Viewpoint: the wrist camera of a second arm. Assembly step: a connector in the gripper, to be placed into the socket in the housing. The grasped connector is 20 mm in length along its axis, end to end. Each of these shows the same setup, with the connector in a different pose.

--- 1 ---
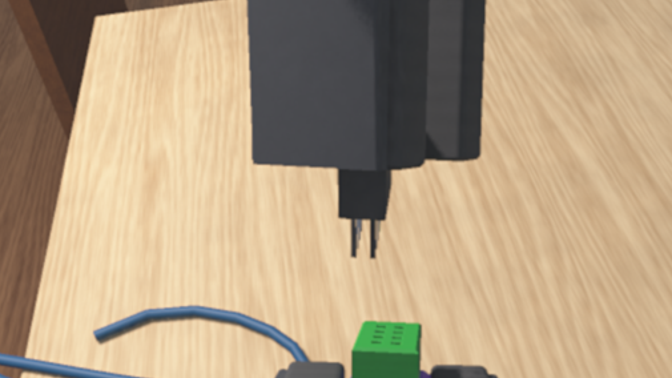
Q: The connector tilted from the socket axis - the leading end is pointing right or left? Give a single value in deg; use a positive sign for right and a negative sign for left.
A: 0.6
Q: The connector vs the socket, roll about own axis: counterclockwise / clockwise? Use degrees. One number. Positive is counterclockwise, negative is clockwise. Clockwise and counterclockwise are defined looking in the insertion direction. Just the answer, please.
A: 0.6
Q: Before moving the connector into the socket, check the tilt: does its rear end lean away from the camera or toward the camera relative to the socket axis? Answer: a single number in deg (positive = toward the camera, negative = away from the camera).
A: 18.7
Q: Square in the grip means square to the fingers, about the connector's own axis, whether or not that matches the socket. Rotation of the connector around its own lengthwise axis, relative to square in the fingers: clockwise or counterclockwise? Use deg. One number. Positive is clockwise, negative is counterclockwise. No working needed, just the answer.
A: -21.4
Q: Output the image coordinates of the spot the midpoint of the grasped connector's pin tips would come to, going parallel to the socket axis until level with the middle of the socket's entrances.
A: (364, 328)
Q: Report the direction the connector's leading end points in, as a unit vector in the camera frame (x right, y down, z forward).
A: [0.00, 0.90, 0.43]

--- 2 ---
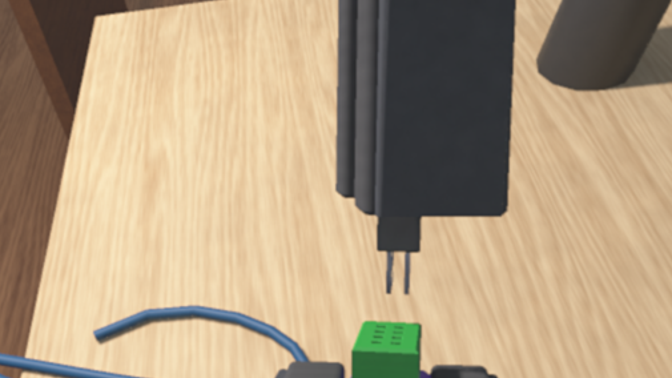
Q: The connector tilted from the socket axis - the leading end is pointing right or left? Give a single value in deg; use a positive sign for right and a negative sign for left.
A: -0.1
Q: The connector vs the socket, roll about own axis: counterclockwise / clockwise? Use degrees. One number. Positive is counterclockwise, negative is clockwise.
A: 1.9
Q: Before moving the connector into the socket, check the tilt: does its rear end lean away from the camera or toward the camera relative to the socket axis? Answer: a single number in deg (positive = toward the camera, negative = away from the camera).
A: 0.1
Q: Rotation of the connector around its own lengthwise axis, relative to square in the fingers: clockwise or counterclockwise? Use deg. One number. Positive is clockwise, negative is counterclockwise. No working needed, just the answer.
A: 13.3
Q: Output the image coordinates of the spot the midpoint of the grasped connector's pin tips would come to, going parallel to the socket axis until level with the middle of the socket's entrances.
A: (397, 317)
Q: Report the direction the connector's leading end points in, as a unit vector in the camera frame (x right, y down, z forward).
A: [-0.02, 0.99, 0.12]

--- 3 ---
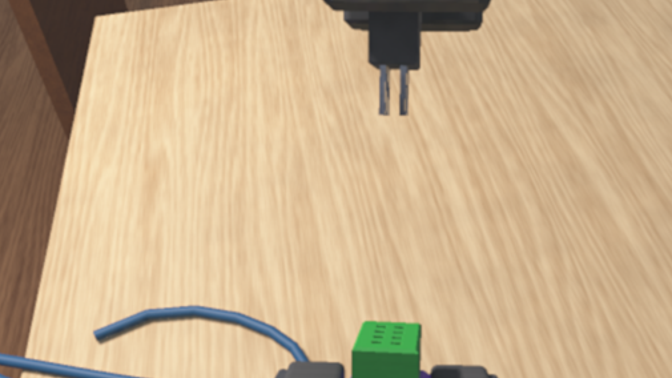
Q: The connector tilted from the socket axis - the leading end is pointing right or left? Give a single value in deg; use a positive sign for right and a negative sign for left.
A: 0.0
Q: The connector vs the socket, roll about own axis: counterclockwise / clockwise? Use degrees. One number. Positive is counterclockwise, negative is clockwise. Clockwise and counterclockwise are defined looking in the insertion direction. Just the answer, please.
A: 0.0
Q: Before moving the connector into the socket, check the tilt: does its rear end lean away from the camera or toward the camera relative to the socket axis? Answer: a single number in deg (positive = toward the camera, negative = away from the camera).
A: 0.0
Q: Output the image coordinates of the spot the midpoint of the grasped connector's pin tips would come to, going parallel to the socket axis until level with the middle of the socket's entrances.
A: (388, 334)
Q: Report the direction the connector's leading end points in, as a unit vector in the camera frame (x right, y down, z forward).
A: [-0.02, 0.99, 0.12]

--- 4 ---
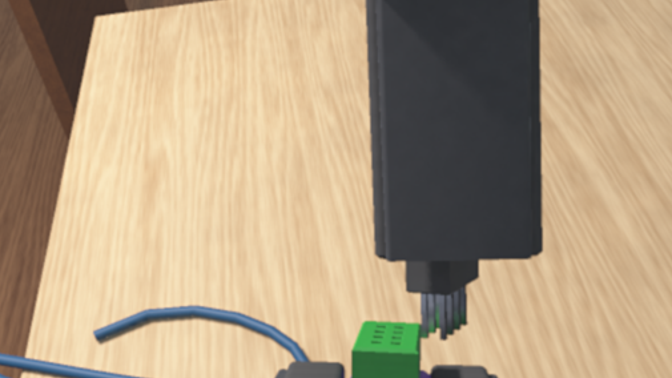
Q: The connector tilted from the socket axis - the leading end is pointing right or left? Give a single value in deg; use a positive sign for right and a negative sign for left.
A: 3.3
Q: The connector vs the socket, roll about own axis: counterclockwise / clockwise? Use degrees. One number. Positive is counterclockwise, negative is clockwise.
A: -21.2
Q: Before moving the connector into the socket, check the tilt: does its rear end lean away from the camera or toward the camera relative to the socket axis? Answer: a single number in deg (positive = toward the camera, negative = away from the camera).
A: -0.4
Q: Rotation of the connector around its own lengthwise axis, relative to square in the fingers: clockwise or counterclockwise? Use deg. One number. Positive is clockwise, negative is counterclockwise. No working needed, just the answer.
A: 21.2
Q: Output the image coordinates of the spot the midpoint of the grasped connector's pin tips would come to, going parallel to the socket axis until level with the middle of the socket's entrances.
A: (444, 337)
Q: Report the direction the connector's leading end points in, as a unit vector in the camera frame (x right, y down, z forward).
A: [0.04, 0.99, 0.11]
